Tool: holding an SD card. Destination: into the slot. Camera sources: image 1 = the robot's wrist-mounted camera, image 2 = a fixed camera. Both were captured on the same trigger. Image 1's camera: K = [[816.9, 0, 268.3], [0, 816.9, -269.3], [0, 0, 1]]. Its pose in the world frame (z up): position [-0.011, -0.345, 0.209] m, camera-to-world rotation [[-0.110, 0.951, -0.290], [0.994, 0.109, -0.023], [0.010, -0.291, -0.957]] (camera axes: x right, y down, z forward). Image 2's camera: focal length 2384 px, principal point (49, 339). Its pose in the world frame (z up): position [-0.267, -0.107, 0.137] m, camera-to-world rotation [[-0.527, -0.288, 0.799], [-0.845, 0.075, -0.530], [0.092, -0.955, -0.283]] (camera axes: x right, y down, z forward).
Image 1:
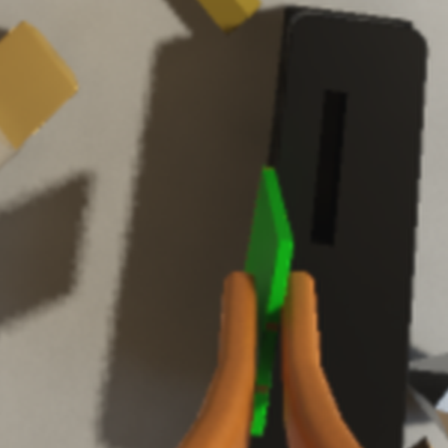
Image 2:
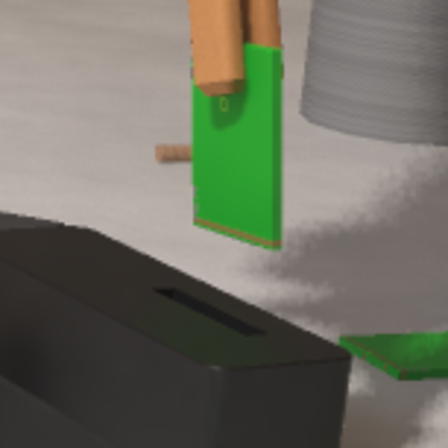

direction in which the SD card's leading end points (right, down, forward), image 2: [0.03, 0.97, 0.25]
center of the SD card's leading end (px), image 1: (255, 239)
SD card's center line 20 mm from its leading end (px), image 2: (236, 116)
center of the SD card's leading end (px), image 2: (236, 237)
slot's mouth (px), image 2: (209, 311)
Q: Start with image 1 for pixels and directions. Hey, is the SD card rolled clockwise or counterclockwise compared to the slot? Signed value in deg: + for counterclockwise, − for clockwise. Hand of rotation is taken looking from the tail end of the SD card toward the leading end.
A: -3
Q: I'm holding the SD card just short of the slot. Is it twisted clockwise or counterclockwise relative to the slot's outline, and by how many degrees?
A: Clockwise, 3 degrees.
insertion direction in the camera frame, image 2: [-0.09, 0.95, 0.28]
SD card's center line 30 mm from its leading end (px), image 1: (269, 328)
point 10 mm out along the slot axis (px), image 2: (216, 249)
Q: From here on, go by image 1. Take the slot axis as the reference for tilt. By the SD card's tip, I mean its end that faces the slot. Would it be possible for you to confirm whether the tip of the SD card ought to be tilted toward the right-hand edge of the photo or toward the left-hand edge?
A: It ought to be tilted toward the right-hand edge.
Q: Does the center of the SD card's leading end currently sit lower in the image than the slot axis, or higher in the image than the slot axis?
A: lower
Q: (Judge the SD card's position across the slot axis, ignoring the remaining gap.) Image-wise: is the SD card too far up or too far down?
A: Too far down
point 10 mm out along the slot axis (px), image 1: (333, 178)
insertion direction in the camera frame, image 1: [-0.01, 0.29, 0.96]
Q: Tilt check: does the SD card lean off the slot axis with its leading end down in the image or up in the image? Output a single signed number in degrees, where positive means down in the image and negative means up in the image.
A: -6
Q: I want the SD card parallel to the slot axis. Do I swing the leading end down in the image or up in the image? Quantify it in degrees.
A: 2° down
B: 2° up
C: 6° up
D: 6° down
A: D
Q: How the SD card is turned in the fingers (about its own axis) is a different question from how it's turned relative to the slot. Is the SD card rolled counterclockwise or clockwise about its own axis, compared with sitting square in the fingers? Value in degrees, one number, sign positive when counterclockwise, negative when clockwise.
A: -11
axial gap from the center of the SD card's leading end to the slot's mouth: 8 mm
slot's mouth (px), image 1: (329, 165)
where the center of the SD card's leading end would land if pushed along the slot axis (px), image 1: (255, 226)
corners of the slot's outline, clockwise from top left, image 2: (151, 289), (173, 287), (270, 334), (246, 336)
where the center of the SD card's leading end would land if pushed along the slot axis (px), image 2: (231, 286)
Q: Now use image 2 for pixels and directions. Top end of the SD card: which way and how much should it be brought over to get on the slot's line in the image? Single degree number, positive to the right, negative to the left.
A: 7°
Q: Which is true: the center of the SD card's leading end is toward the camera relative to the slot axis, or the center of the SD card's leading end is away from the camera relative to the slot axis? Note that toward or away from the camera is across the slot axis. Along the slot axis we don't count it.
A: away
